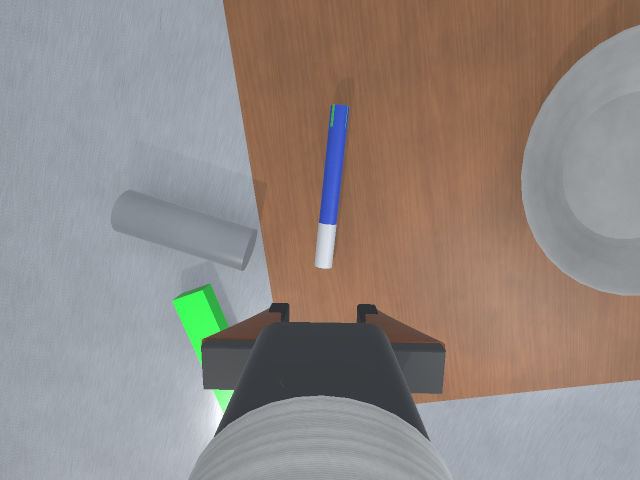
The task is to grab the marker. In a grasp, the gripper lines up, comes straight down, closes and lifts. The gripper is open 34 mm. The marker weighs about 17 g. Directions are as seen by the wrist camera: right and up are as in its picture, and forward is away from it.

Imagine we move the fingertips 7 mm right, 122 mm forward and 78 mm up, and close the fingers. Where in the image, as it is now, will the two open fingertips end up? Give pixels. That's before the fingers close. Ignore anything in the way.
[310, 194] and [348, 195]

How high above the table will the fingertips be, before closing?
7 mm

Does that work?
Yes
